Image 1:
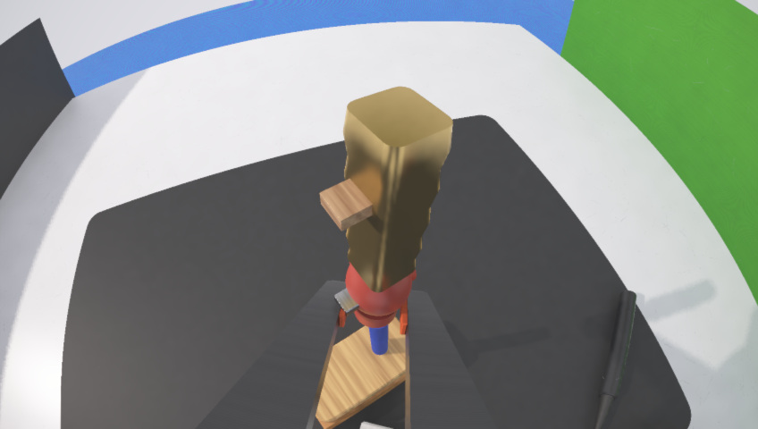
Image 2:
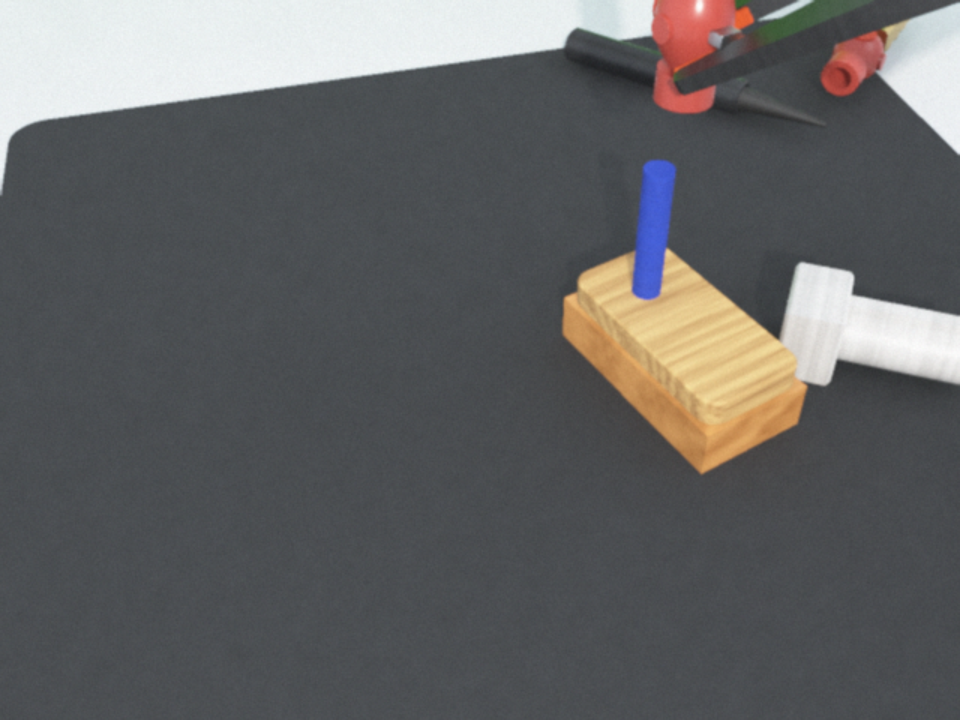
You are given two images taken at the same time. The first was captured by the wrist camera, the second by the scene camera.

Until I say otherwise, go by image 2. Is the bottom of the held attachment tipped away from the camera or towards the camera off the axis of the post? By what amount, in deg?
Towards, 4°
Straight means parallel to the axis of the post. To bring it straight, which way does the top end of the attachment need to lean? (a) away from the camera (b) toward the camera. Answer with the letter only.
b
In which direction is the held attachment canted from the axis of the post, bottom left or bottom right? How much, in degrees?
Left, 1°
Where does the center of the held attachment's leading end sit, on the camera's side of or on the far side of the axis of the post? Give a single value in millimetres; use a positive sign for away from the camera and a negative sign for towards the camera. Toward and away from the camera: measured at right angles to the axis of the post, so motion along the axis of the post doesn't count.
0
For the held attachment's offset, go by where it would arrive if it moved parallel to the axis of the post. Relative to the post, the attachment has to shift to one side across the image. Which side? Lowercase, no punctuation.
left
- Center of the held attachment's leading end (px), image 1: (375, 308)
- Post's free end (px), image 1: (378, 319)
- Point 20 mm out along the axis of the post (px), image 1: (377, 298)
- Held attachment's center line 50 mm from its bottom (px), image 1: (386, 220)
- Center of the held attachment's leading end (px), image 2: (683, 100)
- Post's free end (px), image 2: (659, 169)
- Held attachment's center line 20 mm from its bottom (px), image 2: (694, 21)
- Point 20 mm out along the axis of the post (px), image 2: (666, 101)
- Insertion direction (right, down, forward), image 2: [0.02, 0.72, 0.69]
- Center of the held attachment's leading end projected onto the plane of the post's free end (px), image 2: (674, 170)
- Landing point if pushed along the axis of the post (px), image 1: (376, 328)
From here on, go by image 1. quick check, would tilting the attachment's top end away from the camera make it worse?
no
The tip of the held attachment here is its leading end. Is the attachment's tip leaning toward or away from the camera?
It's leaning away from the camera.
